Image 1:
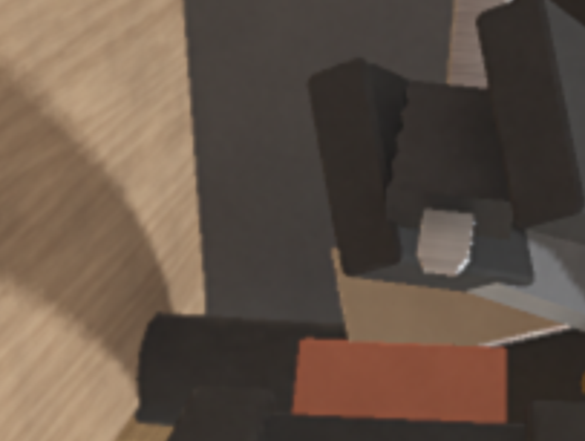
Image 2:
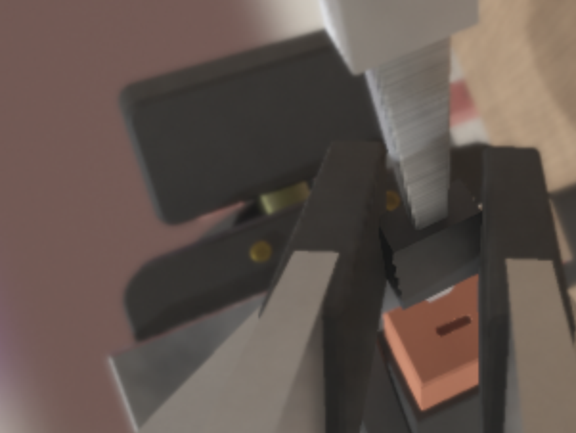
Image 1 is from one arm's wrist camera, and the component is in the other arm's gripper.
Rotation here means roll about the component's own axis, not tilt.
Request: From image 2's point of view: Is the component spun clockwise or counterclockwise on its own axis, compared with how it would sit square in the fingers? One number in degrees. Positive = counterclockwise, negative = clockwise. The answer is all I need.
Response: 29

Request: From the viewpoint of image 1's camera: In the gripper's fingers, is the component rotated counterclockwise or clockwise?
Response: clockwise

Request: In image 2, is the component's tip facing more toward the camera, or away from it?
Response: away

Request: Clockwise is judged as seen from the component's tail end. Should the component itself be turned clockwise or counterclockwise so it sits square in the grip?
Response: clockwise
